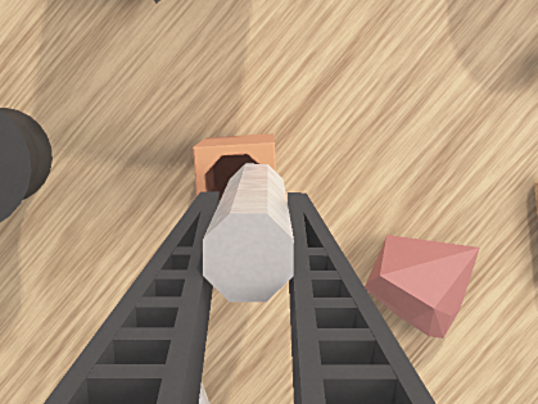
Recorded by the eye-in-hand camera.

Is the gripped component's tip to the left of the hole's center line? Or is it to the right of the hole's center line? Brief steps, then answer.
Tip at (256, 190), hole at (236, 185)
Gap along the axis ≈ 0.1 mm
Pushed straight in, it lands at (256, 190)
Its miss has a component of 20.2 px to the right
Scale that way ≈ 4.14 px/mm
Offset = 20.2 / 4.14 = 4.9 mm
=> right
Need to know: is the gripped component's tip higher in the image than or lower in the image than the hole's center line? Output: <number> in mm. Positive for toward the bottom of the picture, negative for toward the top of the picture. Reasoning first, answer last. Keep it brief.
Tip at (256, 190), hole at (236, 185)
Gap along the axis ≈ 0.1 mm
Pushed straight in, it lands at (256, 190)
Its miss has a component of 5.0 px toward the bottom of the picture
Scale that way ≈ 4.1 px/mm
Offset = 5.0 / 4.1 = 1.2 mm
=> +1.2
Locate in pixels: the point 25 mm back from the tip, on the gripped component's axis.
(254, 206)
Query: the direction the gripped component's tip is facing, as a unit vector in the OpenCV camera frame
[-0.03, -0.10, 0.99]
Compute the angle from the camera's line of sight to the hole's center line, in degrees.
8
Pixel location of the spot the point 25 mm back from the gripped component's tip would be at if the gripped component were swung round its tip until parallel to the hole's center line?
(254, 206)
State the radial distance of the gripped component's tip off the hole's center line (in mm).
5.0
